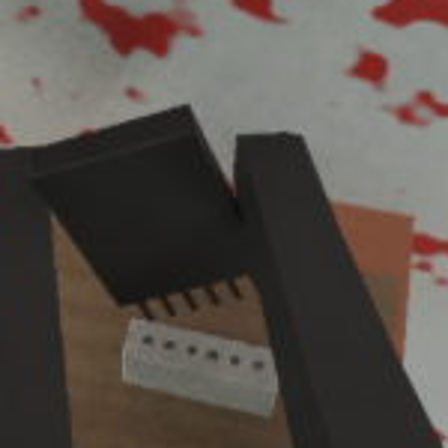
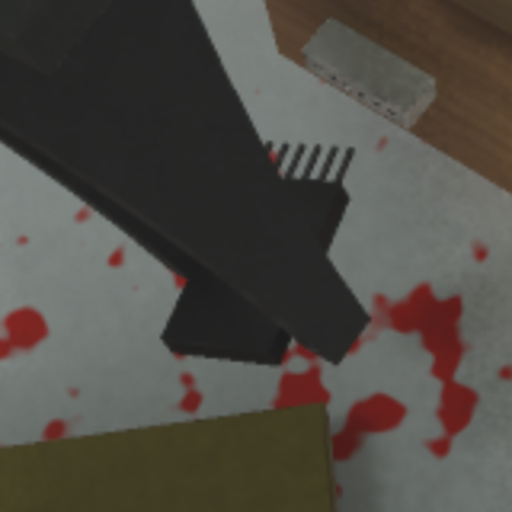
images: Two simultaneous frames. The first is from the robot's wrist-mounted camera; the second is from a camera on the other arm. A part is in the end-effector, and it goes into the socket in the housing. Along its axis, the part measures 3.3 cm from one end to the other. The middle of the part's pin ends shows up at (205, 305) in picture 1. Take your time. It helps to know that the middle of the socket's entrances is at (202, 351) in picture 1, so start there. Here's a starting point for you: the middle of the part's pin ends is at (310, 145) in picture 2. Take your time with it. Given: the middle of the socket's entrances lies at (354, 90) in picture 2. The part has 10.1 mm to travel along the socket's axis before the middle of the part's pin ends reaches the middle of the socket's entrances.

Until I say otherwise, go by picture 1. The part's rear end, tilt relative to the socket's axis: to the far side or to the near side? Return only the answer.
Near side

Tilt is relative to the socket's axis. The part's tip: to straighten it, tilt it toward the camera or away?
Toward, by 6°.

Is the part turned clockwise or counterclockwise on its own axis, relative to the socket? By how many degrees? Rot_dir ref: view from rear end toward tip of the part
Counterclockwise, 19°

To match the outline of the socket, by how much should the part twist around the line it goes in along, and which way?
Clockwise, 19°.

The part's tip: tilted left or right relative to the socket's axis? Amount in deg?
Right, 18°

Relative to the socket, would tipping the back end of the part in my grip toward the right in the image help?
Yes
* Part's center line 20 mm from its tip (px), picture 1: (150, 212)
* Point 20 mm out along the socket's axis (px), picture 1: (210, 255)
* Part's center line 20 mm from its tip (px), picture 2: (256, 267)
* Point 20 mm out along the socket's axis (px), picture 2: (265, 200)
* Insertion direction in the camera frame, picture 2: [0.57, -0.73, 0.37]
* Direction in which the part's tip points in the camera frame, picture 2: [0.30, -0.78, 0.55]
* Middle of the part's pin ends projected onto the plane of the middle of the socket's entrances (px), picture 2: (354, 91)
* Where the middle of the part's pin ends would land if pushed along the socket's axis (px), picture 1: (202, 351)

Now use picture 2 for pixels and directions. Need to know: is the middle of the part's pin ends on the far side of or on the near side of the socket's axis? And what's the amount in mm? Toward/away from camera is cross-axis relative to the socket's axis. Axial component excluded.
0 mm

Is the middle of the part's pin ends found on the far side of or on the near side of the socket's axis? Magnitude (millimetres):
0 mm
